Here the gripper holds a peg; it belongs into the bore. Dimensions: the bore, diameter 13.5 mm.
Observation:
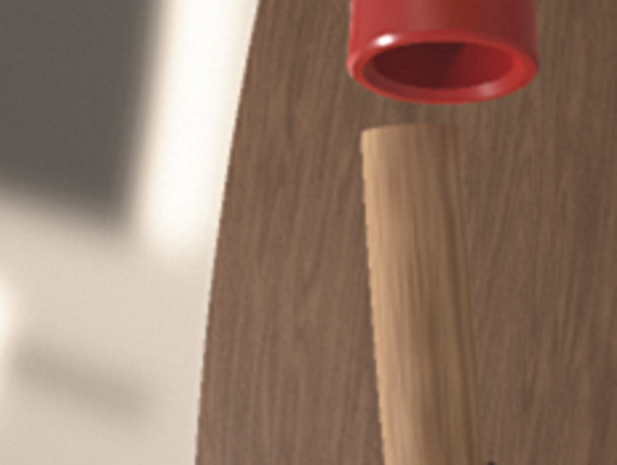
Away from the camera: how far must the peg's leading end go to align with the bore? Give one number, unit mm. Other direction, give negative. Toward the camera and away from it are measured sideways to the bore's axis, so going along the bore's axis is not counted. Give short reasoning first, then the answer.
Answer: Tip at x=411, y=131, bore at x=443, y=74
Gap along the axis ≈ 1.1 mm
Pushed straight in, it lands at x=411, y=122
Its miss has a component of 47.4 px farther from the camera
Scale that way ≈ 3.07 px/mm
Offset = 47.4 / 3.07 = 15.4 mm
=> -15.4

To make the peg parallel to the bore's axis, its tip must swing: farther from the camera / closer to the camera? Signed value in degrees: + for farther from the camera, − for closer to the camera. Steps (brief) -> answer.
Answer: If it were straight, the peg would be seen about 74° from end-on
It's seen about 82° from end-on
Its back end leans 82 - 74 = 8° farther from the camera, so its tip points closer to the camera
=> 8
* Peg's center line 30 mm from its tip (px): x=428, y=384
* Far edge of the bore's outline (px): x=441, y=98
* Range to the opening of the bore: 6.0 cm
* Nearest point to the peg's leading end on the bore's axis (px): x=443, y=85
